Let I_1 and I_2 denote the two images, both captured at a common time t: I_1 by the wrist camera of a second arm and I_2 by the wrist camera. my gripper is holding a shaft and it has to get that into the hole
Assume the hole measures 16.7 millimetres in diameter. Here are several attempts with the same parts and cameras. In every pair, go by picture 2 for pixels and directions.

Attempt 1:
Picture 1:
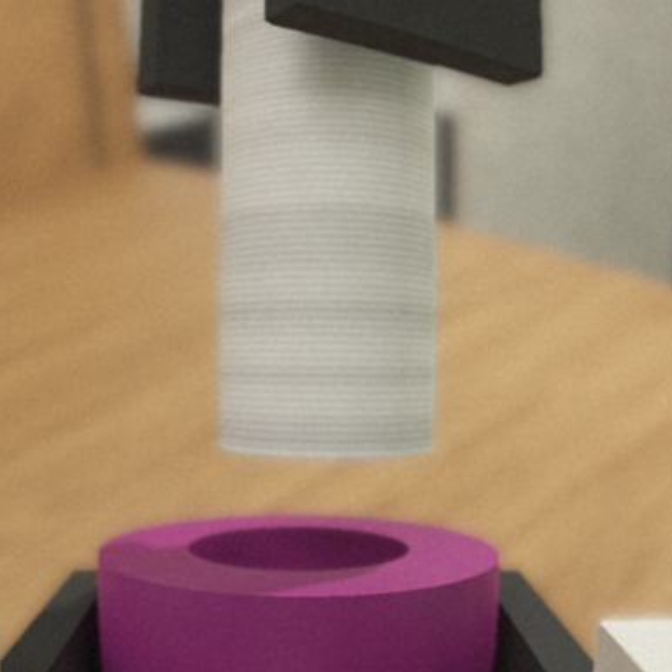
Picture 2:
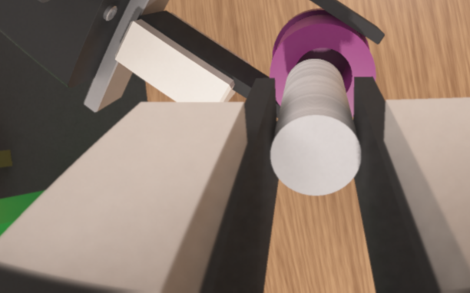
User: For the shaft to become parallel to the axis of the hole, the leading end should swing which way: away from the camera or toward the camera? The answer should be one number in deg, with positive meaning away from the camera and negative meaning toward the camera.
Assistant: 0
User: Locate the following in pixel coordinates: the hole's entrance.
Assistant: (322, 76)

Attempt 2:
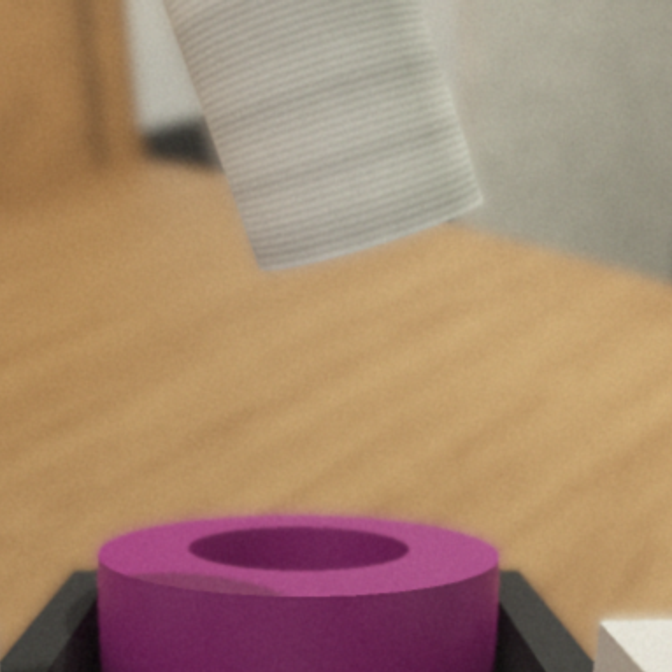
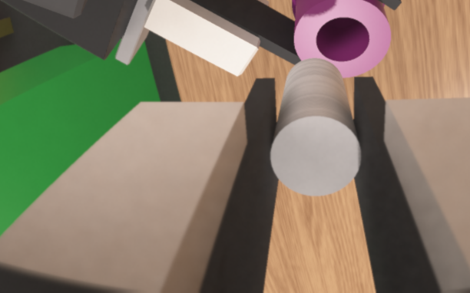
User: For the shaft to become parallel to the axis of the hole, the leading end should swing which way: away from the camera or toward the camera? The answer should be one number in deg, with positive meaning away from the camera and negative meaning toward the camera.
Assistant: -23
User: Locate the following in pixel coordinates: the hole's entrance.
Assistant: (342, 40)

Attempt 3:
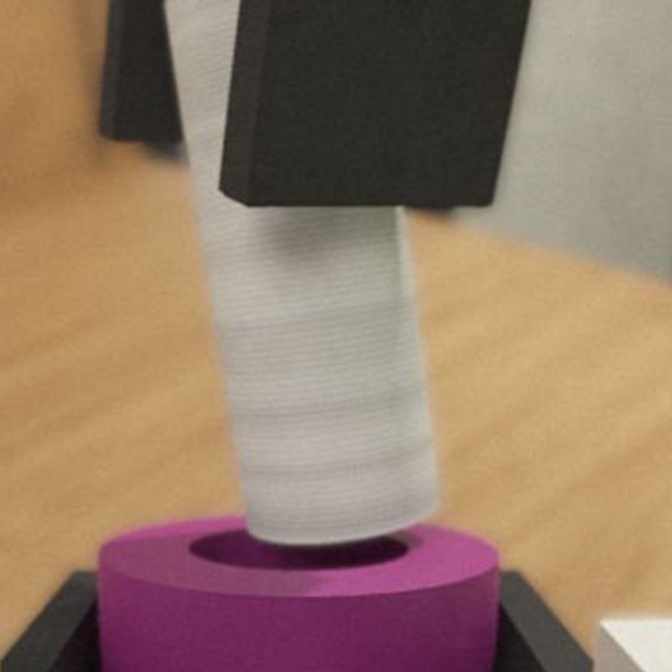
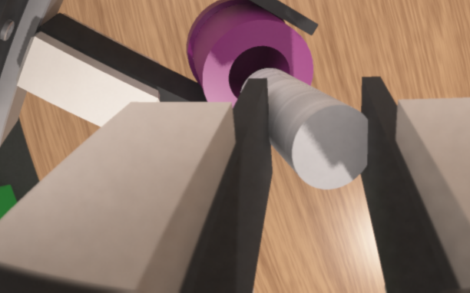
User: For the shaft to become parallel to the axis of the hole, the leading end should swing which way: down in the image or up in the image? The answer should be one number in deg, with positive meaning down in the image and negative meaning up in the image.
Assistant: -10
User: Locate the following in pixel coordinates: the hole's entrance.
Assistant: (259, 76)
